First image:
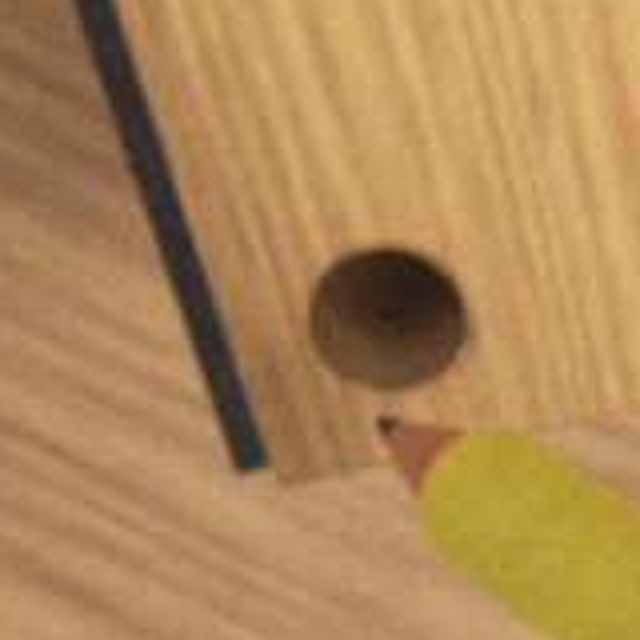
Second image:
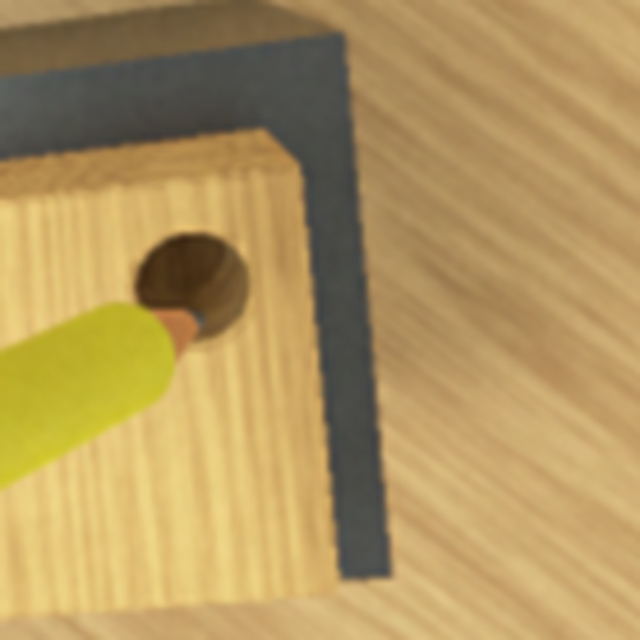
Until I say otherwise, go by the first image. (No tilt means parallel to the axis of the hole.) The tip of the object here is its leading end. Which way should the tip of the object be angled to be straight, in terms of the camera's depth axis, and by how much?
Toward the camera, 10°
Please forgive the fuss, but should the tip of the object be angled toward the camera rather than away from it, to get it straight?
Yes
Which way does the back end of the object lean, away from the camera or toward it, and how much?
Toward the camera, 10 degrees.
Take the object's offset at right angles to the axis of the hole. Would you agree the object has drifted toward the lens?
No
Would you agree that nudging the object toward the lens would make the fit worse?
No
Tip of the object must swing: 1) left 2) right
2
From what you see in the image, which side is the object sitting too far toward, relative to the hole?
The right
